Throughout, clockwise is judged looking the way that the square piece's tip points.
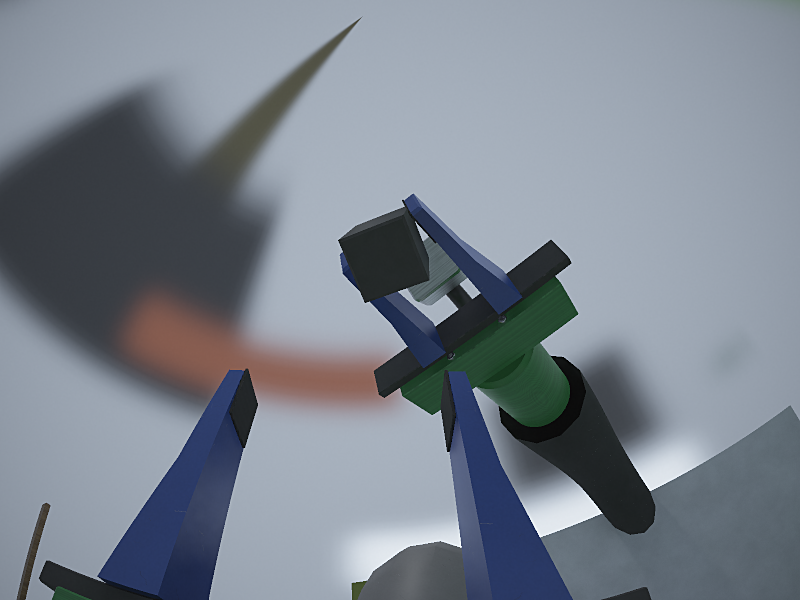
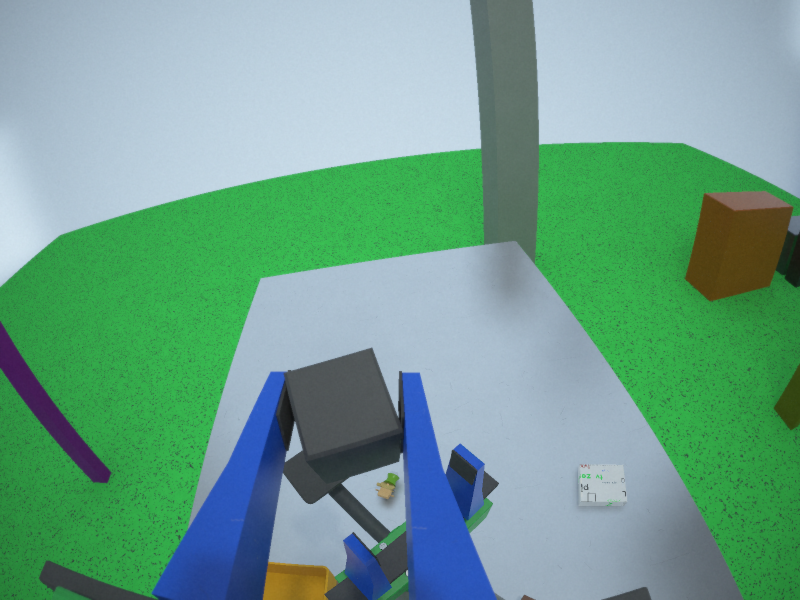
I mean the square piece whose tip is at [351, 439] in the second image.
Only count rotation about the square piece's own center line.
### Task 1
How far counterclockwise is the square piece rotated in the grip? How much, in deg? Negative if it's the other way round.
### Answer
18
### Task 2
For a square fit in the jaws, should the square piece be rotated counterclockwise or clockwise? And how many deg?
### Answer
Clockwise, 18 degrees
